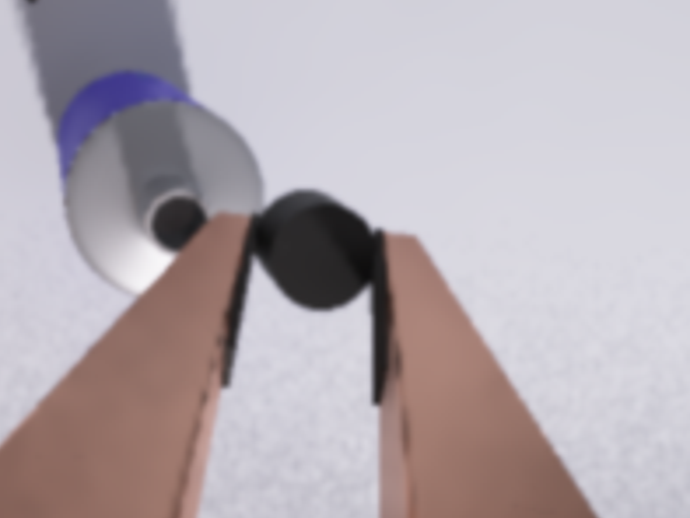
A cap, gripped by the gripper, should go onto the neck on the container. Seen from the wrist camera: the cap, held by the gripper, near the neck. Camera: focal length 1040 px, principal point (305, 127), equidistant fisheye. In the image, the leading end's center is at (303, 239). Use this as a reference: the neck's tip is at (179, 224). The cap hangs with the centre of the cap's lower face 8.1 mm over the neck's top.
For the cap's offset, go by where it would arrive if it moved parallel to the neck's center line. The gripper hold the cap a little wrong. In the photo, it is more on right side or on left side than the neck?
Right side
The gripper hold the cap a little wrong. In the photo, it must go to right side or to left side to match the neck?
Left side
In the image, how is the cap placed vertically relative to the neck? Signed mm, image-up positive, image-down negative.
-2.0 mm
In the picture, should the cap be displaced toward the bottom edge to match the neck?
No
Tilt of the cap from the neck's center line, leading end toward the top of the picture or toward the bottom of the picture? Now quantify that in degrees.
1° down
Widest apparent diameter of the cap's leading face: 103 px
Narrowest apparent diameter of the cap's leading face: 97 px
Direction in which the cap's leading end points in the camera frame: [-0.23, -0.10, 0.97]
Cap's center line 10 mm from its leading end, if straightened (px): (318, 252)
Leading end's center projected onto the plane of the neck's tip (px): (292, 229)
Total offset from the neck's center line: 20.6 mm
